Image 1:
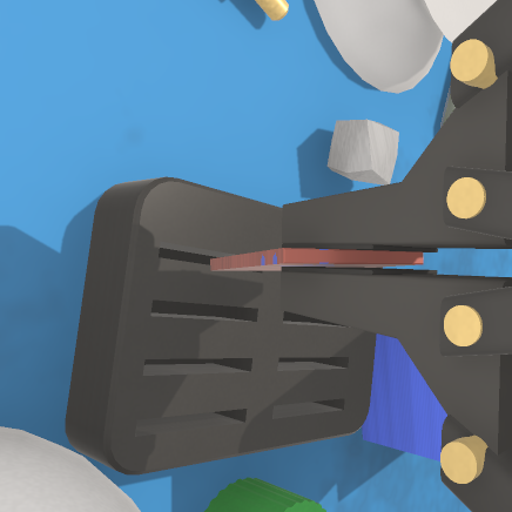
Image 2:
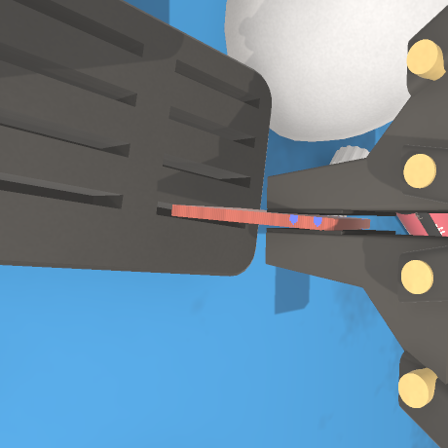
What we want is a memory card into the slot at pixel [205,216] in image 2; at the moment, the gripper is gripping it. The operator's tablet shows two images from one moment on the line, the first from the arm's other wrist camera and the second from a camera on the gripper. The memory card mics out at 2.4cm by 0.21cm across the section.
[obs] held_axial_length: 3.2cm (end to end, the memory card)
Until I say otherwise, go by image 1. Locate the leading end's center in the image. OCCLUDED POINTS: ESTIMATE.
[271, 265]
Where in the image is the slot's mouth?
[215, 258]
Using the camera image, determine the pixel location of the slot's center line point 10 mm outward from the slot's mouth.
[249, 259]
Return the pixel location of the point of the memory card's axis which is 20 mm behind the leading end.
[320, 260]
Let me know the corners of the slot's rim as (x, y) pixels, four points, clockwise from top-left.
[160, 241], [263, 259], [262, 273], [158, 257]
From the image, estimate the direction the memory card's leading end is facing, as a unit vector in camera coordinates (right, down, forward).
[-0.54, 0.04, 0.84]
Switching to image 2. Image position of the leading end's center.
[208, 211]
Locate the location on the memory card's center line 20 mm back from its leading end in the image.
[295, 219]
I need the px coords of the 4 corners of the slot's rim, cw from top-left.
[157, 201], [246, 217], [245, 228], [156, 214]
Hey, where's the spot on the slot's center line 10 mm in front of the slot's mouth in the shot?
[233, 216]
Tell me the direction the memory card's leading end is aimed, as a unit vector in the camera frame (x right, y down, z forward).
[-0.94, -0.09, 0.33]
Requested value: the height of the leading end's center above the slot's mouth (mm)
9 mm
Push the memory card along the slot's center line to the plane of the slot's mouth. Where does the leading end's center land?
[182, 211]
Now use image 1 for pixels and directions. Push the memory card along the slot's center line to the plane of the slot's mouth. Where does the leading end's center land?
[239, 263]
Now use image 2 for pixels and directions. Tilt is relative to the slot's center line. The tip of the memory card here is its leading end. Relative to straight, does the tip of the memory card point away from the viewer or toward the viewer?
toward
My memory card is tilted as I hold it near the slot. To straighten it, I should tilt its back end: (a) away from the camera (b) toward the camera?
b
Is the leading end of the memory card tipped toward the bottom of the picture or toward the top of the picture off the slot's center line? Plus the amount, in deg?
Up, 4°
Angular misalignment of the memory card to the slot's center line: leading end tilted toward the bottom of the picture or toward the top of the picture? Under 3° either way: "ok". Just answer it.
Up
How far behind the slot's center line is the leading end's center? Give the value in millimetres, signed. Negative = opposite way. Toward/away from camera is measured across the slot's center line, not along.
-6
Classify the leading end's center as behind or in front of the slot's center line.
In front
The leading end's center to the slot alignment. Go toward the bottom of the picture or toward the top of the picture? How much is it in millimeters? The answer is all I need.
Down, 1 mm
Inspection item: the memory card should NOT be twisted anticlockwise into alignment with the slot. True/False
True
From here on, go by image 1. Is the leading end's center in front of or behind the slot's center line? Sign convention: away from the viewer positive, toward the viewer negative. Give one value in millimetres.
6
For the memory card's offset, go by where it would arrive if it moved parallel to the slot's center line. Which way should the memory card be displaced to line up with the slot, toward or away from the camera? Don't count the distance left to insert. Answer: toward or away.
toward
